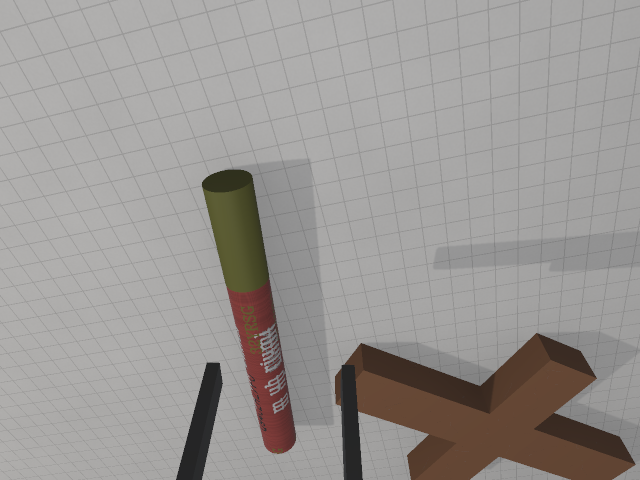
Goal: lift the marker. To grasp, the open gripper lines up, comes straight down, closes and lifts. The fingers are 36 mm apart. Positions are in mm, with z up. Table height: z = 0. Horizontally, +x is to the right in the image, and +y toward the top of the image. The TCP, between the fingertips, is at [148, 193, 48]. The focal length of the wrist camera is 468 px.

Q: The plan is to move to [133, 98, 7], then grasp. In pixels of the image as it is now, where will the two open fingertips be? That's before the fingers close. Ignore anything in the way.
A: [229, 434] and [303, 435]

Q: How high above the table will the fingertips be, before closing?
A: 7 mm

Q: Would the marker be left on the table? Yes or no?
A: No

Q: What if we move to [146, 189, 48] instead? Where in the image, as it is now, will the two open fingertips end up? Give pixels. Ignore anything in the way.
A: [218, 380] and [335, 382]

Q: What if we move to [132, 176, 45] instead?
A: [182, 400] and [292, 402]

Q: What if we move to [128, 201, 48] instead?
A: [149, 351] and [272, 353]

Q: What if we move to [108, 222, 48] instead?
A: [60, 297] and [194, 299]

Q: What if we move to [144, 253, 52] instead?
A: [167, 207] and [329, 210]

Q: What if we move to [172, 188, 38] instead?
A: [301, 357] and [412, 359]

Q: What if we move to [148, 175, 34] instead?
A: [234, 376] and [338, 377]
